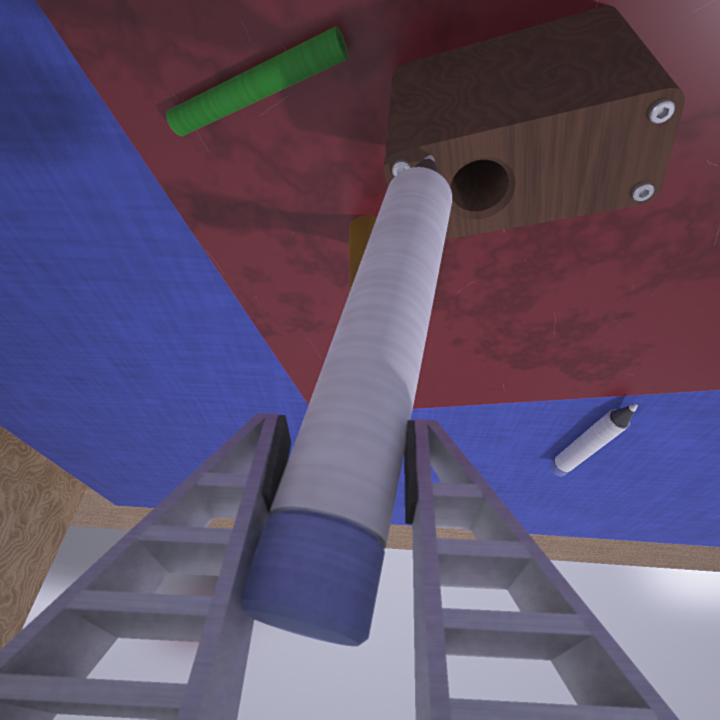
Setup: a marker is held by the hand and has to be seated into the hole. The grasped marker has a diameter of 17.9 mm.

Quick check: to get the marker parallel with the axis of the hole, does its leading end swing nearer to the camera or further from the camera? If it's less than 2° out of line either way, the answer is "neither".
nearer

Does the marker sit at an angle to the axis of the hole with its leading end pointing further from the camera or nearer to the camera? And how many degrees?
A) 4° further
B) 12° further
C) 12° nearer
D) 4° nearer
A

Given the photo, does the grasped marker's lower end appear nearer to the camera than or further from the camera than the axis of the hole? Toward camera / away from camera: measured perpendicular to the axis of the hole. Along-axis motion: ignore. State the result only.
nearer

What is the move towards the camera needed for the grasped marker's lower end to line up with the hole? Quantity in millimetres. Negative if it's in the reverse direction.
-14

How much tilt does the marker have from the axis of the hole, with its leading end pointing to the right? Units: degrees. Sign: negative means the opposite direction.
+8

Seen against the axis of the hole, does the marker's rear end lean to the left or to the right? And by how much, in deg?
8° left

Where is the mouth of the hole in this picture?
[479, 190]

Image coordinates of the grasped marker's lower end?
[430, 158]

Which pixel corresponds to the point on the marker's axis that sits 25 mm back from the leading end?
[417, 202]

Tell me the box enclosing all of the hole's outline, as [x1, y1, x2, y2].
[450, 162, 509, 214]

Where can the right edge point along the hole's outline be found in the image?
[509, 185]

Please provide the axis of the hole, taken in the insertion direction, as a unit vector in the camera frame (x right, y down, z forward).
[0.07, -0.80, 0.59]

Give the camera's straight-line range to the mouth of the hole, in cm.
15.6 cm

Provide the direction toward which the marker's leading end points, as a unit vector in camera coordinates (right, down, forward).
[0.22, -0.76, 0.61]

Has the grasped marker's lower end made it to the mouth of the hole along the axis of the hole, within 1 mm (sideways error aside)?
yes

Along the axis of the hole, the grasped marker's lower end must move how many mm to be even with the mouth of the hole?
0 mm

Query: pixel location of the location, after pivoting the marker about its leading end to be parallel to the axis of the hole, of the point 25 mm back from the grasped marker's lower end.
[431, 207]

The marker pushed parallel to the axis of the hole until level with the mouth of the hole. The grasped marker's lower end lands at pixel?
[430, 157]
